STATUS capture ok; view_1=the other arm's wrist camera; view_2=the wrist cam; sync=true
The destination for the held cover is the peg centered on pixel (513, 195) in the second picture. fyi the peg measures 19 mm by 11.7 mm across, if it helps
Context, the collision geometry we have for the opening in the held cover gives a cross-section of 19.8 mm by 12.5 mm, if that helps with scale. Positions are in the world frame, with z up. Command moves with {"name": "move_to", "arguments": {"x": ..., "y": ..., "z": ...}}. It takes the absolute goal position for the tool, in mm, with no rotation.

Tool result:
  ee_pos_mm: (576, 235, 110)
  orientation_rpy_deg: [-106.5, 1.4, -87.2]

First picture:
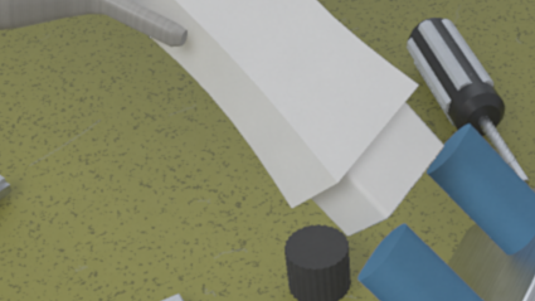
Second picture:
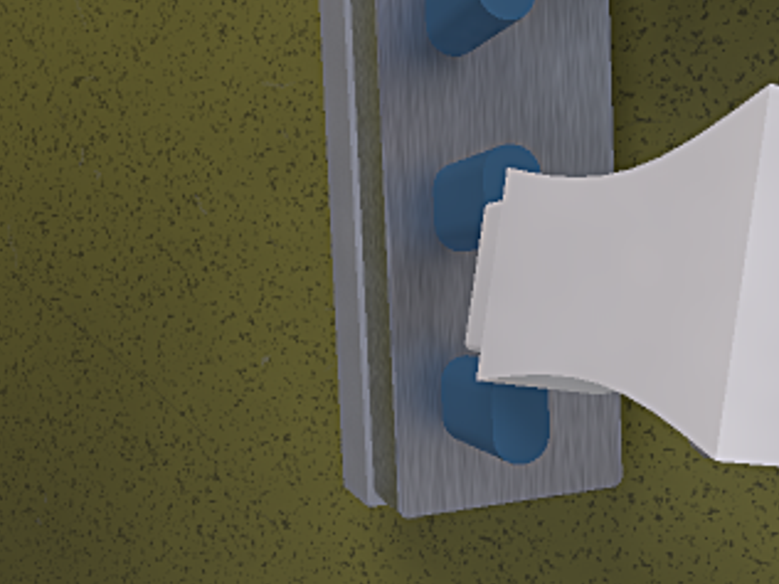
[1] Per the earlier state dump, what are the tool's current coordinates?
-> (576, 235, 110)

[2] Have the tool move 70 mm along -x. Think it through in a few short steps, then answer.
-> Now at (576, 235, 110)
Move by (-70, 0, 0)
x: 576 - 70 = 506
y: 235 + 0 = 235
z: 110 + 0 = 110
Answer: {"name": "move_to", "arguments": {"x": 506, "y": 235, "z": 110}}
